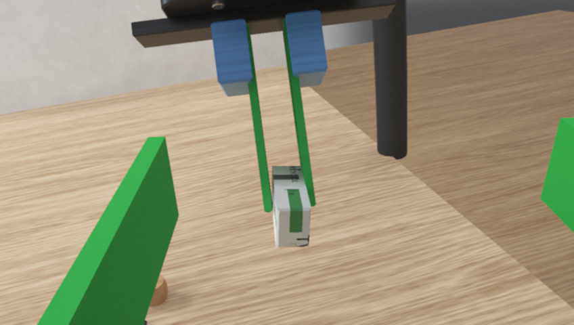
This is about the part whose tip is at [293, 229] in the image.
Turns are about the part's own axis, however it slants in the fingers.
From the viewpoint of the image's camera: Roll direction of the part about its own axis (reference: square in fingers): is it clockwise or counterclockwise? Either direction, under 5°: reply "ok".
clockwise

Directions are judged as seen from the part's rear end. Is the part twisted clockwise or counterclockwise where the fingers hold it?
counterclockwise
